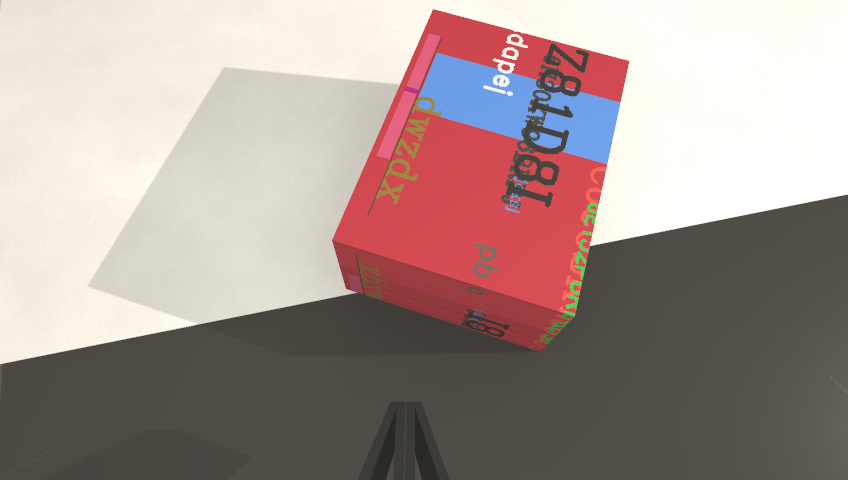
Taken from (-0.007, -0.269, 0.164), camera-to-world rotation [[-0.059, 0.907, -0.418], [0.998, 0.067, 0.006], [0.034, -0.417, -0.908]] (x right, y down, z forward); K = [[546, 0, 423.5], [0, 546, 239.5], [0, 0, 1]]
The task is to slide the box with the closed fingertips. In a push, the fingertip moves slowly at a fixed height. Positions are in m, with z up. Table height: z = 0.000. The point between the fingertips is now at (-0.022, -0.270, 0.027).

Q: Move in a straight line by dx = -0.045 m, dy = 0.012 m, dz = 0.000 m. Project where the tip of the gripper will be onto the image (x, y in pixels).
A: (461, 254)

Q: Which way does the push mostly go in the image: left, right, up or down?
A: up

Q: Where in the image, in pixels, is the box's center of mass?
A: (485, 176)

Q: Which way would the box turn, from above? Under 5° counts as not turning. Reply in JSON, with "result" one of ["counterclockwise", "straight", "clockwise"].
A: {"result": "straight"}

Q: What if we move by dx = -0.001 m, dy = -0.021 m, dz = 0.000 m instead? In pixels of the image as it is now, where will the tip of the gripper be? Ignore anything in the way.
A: (318, 409)

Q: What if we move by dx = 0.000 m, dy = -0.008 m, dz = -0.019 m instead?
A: (375, 427)

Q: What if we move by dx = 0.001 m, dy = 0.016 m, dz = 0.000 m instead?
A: (472, 432)

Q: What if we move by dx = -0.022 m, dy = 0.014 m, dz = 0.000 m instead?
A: (467, 335)
